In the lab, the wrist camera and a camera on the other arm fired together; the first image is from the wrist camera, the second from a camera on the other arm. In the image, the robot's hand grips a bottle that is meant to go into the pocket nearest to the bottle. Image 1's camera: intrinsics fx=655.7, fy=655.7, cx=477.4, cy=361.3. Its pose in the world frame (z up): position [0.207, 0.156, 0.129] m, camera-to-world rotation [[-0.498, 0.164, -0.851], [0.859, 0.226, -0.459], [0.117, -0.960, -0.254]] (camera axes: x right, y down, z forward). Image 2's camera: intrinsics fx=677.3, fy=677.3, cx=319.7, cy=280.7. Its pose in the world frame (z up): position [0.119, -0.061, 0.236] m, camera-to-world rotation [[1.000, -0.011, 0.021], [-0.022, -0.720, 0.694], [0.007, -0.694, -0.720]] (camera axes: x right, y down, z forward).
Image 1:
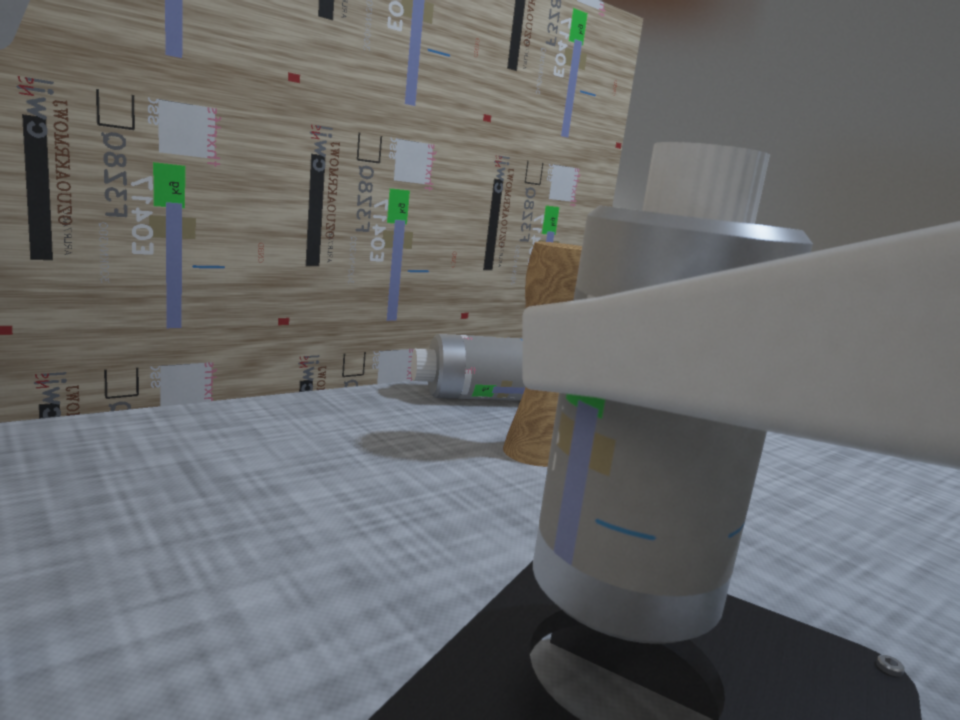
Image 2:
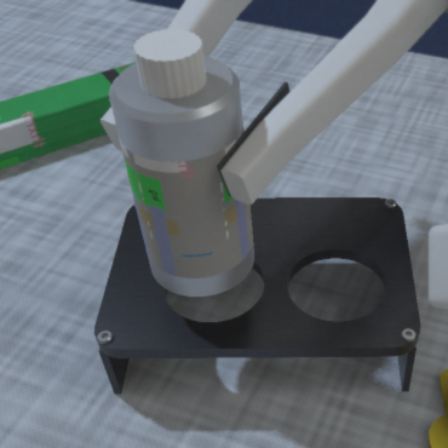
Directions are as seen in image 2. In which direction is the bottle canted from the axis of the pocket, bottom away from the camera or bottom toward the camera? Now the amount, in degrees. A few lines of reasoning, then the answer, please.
Bottom at [203, 262]
50 mm back along its center line: [186, 157]
If it were straight, that would be at [186, 157]
The difference has a component of 0.0 px toward the camera
At about 1.73 px/mm, that's 0.0 / 1.73 = 0.0 mm
Its rear end leans asin(0.0 / 50) = 0° that way
Final answer: 0 degrees

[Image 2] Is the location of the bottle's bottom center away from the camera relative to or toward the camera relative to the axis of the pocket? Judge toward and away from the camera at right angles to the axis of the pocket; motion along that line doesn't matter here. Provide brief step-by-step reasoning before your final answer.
Image 2: bottom at [203, 262], pocket at [214, 284]
Image 1: bottom at [623, 586], pocket at [624, 664]
Let g be the gap along the axis, d the offset away from image 2's camera, and s the offset to the right in image 2
s ≈ -3.0 mm
In image 2 it looks 9.0 mm out along the axis: 0.7 g + 0.72 d + 0.01 s = 9.0
In image 1 it looks -3.4 mm across the axis (right is positive): 1.0 d + 0.02 s = -3.4
Solving: g = 16.3 mm, d = -3.3 mm
Final answer: toward

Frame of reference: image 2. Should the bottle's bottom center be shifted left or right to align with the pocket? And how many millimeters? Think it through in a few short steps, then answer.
Bottom at [203, 262], pocket at [214, 284]
Gap along the axis ≈ 16.3 mm
Pushed straight in, it lands at [208, 291]
Its miss has a component of 7.5 px left
Scale that way ≈ 2.47 px/mm
Offset = 7.5 / 2.47 = 3.0 mm
Final answer: right, 3.0 mm
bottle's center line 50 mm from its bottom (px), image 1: [668, 363]
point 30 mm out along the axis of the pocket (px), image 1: [650, 540]
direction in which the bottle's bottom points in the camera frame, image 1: [-0.12, 0.96, 0.25]
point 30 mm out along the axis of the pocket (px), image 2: [206, 229]
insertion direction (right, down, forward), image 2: [-0.01, 0.69, 0.72]
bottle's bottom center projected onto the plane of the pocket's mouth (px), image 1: [611, 651]
